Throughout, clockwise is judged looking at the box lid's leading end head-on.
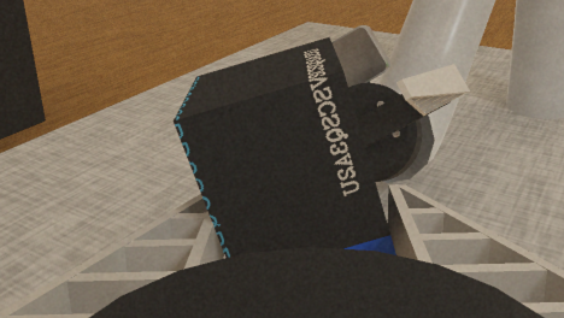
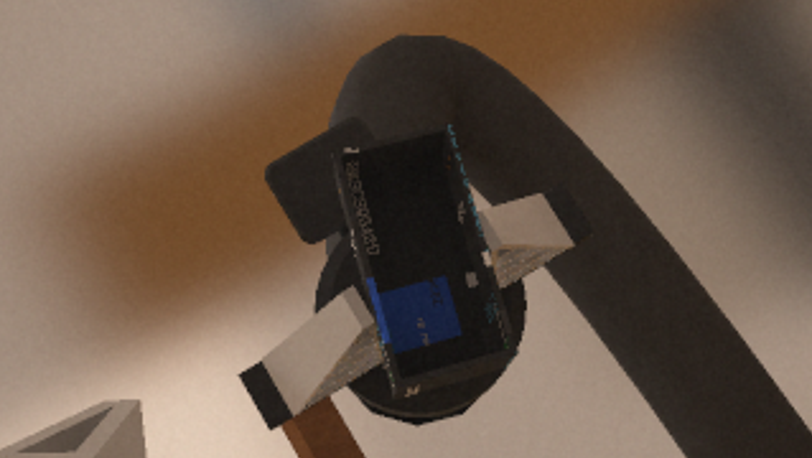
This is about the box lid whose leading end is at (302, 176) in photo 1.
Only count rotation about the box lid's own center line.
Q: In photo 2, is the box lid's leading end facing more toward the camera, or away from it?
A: toward

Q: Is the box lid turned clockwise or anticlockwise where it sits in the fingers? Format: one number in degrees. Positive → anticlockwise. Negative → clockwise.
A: -16
